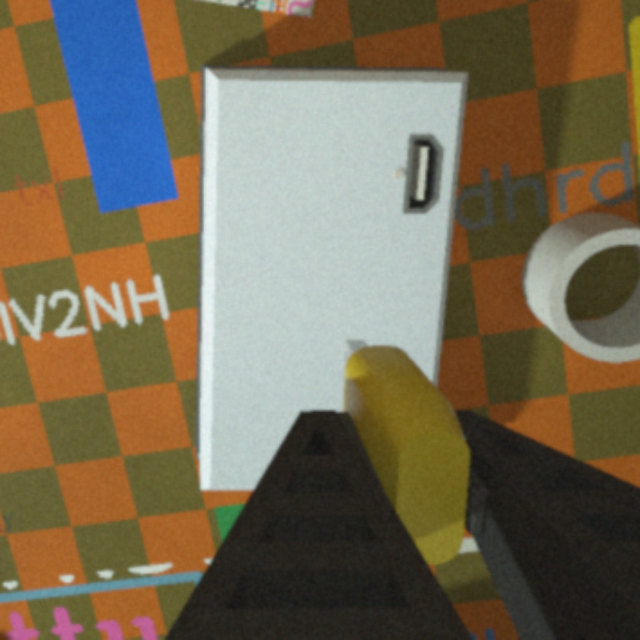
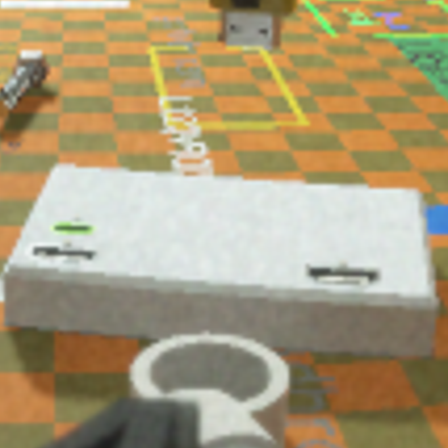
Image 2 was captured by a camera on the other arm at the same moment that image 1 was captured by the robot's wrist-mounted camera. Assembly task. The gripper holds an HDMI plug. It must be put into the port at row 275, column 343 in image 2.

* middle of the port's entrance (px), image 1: (423, 174)
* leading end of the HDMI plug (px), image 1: (357, 381)
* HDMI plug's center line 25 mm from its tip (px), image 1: (415, 474)
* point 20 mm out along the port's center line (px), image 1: (462, 193)
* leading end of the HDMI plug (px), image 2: (249, 44)
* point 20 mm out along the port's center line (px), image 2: (350, 198)
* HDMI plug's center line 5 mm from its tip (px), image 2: (250, 23)
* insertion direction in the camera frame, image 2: [-0.06, 0.92, 0.38]
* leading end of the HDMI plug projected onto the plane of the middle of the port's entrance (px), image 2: (241, 216)
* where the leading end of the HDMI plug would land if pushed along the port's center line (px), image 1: (304, 285)
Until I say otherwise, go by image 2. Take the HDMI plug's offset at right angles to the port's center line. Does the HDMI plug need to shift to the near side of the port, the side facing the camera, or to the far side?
near
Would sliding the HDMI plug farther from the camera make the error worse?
Yes
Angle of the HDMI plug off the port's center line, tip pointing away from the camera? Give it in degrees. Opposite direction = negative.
1
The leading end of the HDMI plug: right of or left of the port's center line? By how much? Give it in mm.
left, 24.4 mm
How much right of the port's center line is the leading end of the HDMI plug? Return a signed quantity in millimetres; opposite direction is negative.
-24.4
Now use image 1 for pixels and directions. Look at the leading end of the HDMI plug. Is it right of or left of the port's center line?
left
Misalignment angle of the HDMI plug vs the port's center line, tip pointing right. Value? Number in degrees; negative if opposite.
-1
